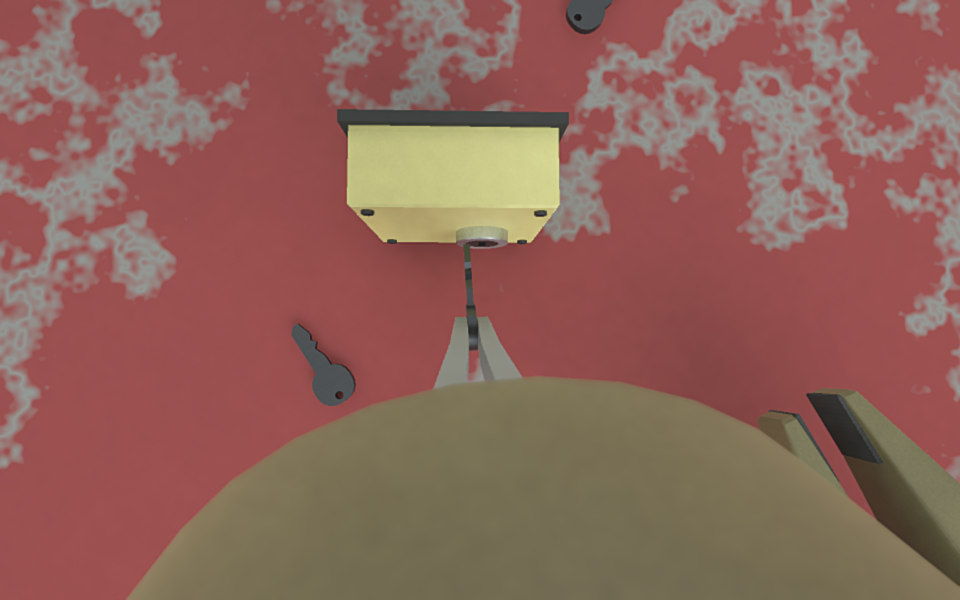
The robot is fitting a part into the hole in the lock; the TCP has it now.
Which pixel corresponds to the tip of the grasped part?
(466, 244)
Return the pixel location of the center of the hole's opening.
(482, 243)
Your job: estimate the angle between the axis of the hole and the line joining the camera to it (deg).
79°
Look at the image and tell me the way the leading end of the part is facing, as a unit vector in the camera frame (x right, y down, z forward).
[-0.07, -1.00, 0.05]
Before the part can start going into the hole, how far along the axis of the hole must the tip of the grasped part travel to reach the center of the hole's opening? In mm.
1.5 mm
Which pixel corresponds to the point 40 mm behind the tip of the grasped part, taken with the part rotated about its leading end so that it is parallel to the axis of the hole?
(466, 342)
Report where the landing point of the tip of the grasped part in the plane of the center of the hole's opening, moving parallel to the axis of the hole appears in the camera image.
(466, 241)
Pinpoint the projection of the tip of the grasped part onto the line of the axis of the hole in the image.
(482, 247)
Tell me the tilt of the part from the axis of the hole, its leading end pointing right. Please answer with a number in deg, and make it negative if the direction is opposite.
-4
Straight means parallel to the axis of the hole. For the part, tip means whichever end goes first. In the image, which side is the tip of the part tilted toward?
Left
